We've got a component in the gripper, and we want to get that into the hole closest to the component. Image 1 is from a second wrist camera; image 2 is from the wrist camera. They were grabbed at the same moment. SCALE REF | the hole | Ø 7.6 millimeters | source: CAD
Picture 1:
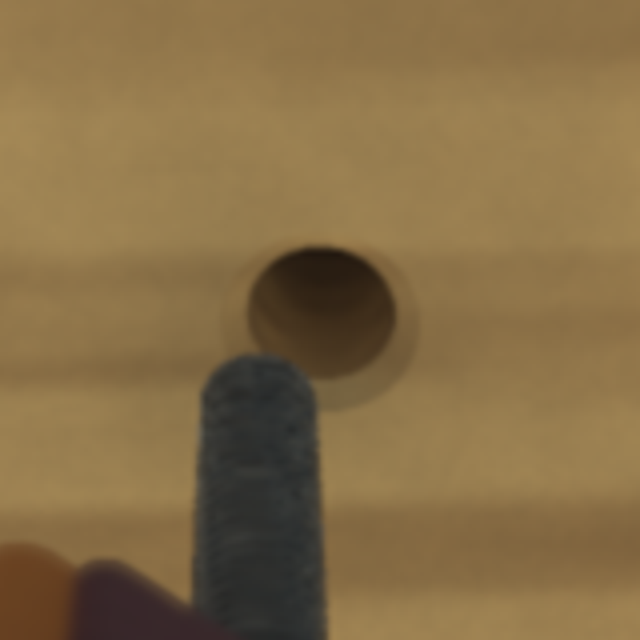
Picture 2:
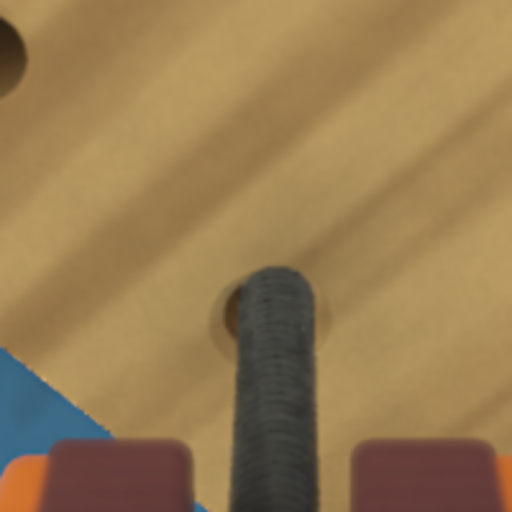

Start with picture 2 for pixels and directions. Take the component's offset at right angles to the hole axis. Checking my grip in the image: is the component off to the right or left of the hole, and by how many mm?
Right, 0.8 mm
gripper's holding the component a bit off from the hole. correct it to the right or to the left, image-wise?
to the left
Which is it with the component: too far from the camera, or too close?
Too close to the camera, 4.2 mm.
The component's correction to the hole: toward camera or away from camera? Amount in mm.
Away from camera, 4.2 mm.
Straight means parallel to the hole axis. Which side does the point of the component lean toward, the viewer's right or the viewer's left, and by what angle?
The viewer's right, 4°
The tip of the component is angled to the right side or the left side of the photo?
It is angled to the right side.
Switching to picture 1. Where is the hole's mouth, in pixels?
(320, 324)
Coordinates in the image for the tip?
(258, 401)
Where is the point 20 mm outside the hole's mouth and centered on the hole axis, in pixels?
(305, 530)
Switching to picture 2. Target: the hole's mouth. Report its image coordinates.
(270, 322)
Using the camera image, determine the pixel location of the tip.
(277, 295)
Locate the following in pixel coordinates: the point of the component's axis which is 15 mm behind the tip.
(275, 408)
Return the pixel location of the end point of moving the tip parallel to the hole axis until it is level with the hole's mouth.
(275, 278)
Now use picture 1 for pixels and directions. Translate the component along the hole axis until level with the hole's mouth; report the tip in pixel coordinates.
(261, 376)
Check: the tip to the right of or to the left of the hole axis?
Left
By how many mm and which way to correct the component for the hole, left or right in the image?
2.7 mm right
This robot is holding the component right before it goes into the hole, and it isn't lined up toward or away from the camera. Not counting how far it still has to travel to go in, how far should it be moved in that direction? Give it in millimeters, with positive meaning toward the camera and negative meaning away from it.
+3.2 mm
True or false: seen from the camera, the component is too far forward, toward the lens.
False
